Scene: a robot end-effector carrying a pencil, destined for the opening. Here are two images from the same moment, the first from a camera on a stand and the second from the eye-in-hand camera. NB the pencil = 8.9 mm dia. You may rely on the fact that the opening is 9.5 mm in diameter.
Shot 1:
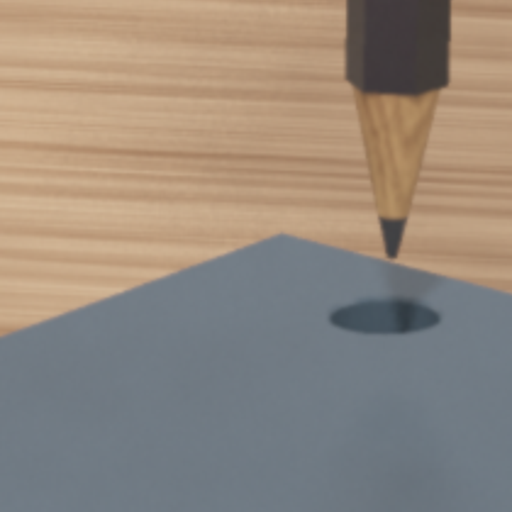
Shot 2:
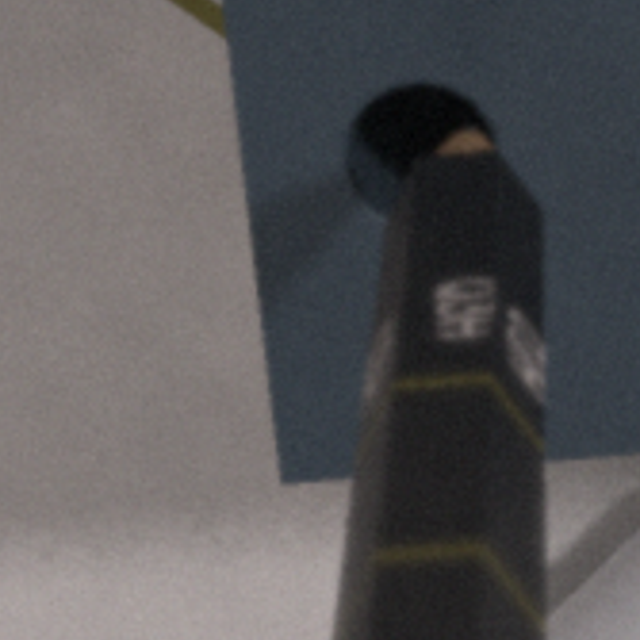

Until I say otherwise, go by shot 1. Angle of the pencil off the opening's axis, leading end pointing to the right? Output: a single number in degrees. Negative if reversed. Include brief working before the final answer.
Leading end at (392, 257)
10 mm back along its center line: (395, 144)
If it were straight, that would be at (392, 144)
The difference has a component of 2.2 px to the right
At about 11.91 px/mm, that's 2.2 / 11.91 = 0.2 mm
Its rear end leans asin(0.2 / 10) = 1° that way, so its leading end points to the left
=> -1
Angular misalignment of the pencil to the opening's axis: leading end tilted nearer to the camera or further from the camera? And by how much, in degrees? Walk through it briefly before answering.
If it were straight, the pencil would be seen about 71° from end-on
It's seen about 72° from end-on
Its rear end leans 72 - 71 = 1° further from the camera, so its leading end points nearer to the camera
=> 1° nearer
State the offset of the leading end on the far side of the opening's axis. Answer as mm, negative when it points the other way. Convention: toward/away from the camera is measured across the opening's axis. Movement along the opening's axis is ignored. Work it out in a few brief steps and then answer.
Shot 1: leading end at (392, 257), opening at (385, 315)
Shot 2: leading end at (469, 132), opening at (420, 157)
Let g be the gap along the axis, d the offset away from shot 1's camera, and s the offset to the right in shot 1
s ≈ 0.5 mm
In shot 1 it looks 4.9 mm out along the axis: 0.94 g + 0.33 d = 4.9
In shot 2 it looks 2.9 mm across the axis (right is positive): -0.68 d - 0.73 s = 2.9
Solving: g = 6.9 mm, d = -4.8 mm
=> -4.8
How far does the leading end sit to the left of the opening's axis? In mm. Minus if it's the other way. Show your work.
Leading end at (392, 257), opening at (385, 315)
Gap along the axis ≈ 6.8 mm
Pushed straight in, it lands at (391, 333)
Its miss has a component of 6.4 px to the right
Scale that way ≈ 11.77 px/mm
Offset = 6.4 / 11.77 = 0.5 mm
=> -0.5
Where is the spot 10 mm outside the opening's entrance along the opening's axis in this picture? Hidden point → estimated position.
(385, 204)
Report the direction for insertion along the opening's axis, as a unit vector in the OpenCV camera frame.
[-0.03, 0.97, 0.24]
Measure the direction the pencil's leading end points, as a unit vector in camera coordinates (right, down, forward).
[-0.05, 0.97, 0.22]
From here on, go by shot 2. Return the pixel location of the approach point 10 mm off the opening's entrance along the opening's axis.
(419, 210)
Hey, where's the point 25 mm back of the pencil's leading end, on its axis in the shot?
(460, 276)
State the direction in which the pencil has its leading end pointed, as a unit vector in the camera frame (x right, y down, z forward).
[0.06, -0.26, 0.96]
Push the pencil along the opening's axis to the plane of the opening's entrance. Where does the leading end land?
(468, 99)
